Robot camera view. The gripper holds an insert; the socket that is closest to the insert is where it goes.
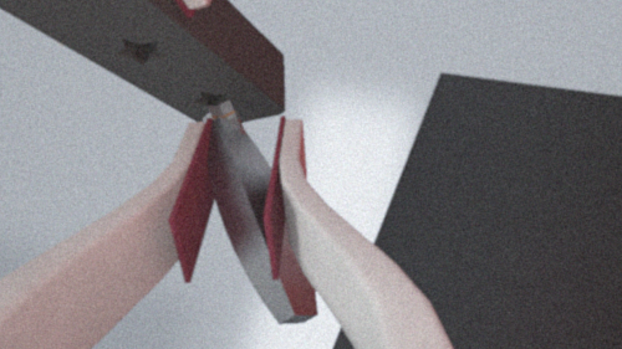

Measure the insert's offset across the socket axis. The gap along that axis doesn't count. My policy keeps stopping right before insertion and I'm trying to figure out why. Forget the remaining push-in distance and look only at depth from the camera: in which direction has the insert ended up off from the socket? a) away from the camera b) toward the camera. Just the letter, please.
a
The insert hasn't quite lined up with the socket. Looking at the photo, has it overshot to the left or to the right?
It has overshot to the right.
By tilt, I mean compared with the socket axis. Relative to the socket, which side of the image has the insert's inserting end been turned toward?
Left
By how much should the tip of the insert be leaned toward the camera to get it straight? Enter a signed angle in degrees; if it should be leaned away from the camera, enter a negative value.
12°
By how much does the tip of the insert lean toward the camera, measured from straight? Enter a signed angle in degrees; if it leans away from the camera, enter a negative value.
-12°
